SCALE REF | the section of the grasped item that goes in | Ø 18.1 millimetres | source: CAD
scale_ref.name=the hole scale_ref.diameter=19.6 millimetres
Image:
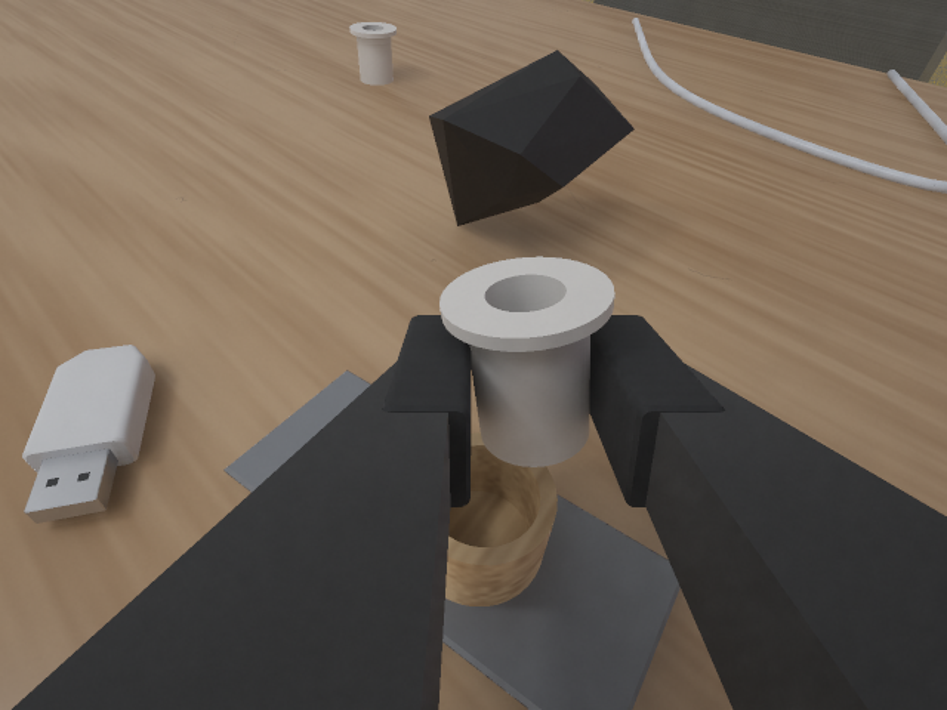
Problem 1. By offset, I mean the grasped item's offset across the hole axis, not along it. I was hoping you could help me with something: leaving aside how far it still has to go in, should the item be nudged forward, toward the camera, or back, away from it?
forward
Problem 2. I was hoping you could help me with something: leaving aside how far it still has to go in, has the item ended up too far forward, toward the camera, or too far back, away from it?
back
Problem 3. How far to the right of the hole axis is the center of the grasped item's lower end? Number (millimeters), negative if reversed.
7
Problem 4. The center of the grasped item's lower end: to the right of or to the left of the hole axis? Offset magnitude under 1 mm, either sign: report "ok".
Right
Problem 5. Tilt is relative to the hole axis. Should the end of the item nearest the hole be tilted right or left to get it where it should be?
left
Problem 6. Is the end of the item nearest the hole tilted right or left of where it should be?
right
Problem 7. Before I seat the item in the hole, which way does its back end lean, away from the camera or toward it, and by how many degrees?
Away from the camera, by 9 degrees.
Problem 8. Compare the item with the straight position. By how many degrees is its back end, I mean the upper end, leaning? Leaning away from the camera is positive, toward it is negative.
+9°
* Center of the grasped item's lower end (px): (534, 427)
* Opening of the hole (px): (483, 492)
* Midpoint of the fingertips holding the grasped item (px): (526, 353)
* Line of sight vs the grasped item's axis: 48°
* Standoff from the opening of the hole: 10 mm
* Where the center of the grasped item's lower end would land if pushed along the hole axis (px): (527, 461)
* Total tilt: 15°
